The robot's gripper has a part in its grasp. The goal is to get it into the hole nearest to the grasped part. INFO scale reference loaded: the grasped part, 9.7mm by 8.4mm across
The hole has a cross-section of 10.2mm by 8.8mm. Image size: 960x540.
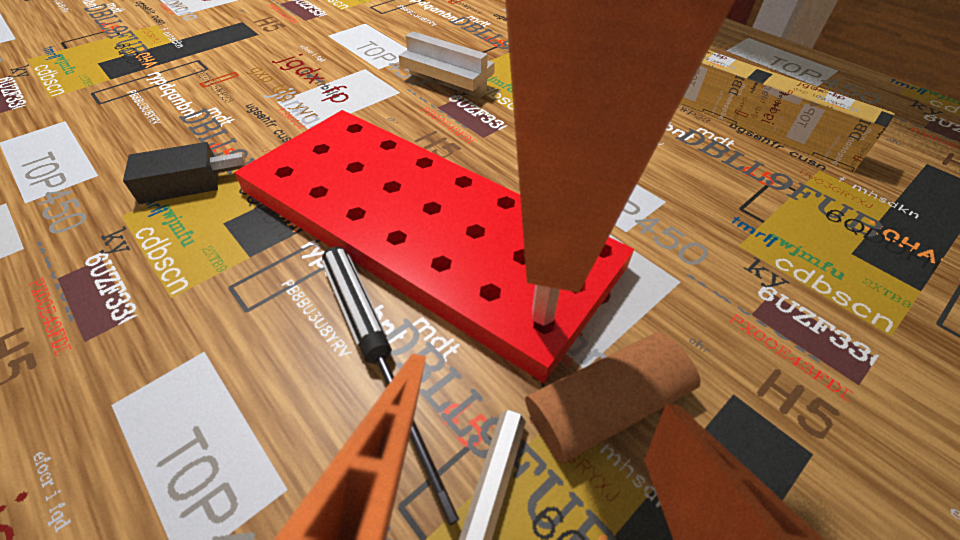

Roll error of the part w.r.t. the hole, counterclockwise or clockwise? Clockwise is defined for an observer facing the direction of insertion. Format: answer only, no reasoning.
counterclockwise
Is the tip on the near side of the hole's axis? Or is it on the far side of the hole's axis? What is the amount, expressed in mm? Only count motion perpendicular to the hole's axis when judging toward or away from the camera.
1 mm to the far side
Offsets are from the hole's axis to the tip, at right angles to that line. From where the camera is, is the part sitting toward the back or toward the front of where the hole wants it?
back
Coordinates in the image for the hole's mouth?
(544, 323)
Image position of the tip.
(542, 316)
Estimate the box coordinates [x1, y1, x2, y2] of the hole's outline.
[533, 314, 555, 334]
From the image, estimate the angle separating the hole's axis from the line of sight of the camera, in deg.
35
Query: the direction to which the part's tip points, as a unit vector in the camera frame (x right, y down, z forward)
[0.01, 0.63, 0.78]
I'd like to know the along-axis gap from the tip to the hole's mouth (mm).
3
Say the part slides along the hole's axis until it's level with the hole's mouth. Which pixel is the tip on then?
(541, 321)
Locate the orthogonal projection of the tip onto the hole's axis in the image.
(545, 318)
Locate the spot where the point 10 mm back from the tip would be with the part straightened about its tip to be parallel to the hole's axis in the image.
(545, 300)
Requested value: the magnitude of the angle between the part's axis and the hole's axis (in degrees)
2
